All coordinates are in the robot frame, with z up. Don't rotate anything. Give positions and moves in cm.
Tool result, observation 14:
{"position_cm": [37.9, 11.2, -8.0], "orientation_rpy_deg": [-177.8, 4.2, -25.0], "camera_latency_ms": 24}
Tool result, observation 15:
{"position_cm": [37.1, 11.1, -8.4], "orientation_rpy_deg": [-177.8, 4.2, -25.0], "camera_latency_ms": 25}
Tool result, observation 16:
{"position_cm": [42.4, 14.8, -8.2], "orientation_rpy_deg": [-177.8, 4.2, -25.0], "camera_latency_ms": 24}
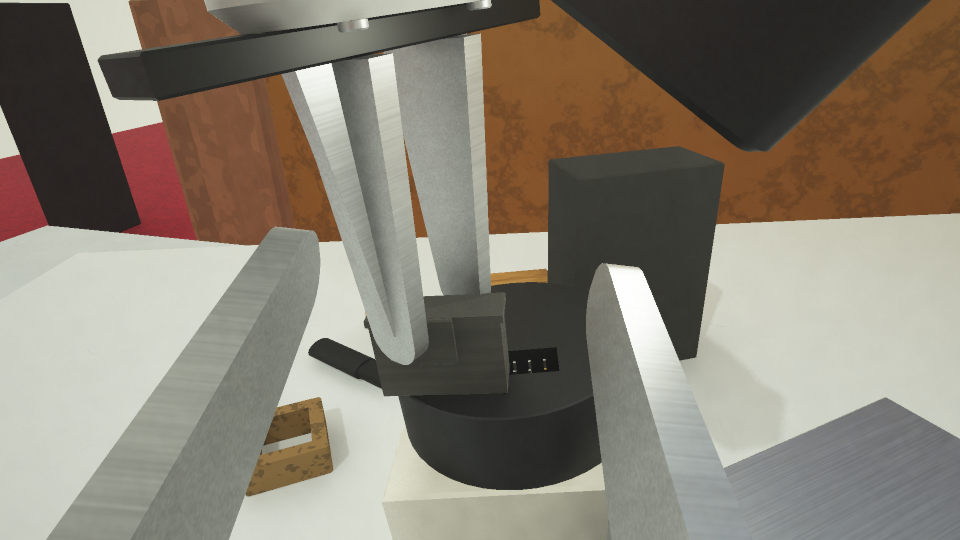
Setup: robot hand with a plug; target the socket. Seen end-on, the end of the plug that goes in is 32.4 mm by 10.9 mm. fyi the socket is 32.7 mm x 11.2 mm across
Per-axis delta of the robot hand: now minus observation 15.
[5.3, 3.7, 0.2]
